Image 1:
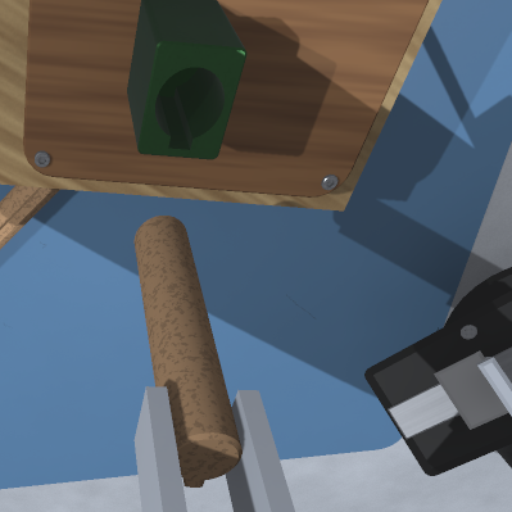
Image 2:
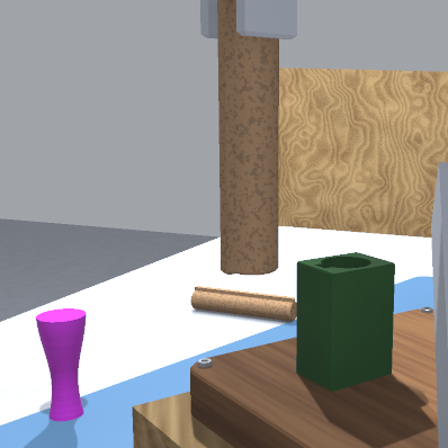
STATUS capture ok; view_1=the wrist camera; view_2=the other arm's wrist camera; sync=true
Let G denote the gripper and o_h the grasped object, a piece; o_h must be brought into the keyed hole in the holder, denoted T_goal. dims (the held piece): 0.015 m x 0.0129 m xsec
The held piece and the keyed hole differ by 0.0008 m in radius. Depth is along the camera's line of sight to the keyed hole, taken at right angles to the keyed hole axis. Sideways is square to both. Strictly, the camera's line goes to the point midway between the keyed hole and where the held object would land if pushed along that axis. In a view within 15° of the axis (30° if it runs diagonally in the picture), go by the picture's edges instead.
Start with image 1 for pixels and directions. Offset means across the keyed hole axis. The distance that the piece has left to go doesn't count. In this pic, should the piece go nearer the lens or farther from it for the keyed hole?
Nearer

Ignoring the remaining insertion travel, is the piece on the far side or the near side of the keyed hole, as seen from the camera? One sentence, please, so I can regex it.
It is on the far side.

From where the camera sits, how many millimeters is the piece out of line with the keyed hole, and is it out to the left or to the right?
13.4 mm, to the left

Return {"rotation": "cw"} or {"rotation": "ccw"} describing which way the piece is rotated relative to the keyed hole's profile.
{"rotation": "ccw"}

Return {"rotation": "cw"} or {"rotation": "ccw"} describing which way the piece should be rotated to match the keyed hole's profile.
{"rotation": "cw"}

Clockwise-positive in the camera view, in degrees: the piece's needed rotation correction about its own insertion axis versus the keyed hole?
2°
